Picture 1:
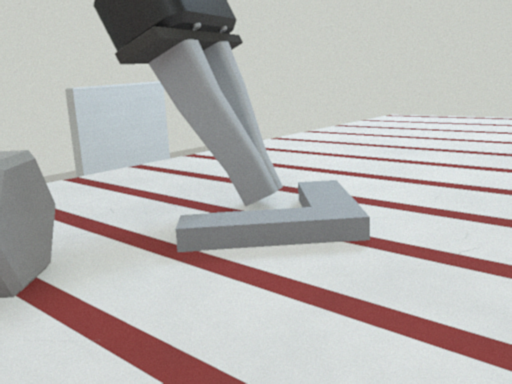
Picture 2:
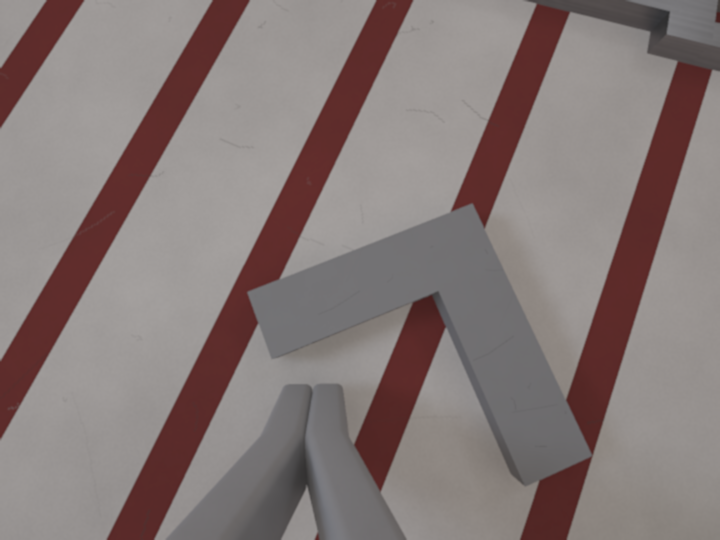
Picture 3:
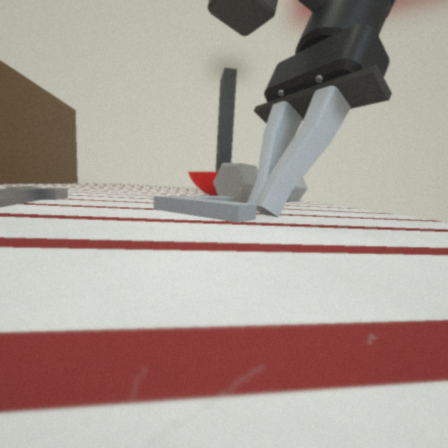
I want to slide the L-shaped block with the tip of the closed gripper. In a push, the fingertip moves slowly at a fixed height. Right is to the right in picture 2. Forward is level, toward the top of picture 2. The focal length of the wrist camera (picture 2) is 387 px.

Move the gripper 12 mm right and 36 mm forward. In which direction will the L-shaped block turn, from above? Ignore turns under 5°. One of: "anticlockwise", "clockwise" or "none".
clockwise

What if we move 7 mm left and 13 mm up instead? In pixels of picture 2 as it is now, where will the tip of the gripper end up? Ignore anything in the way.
(281, 420)

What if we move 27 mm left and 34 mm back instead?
(215, 538)
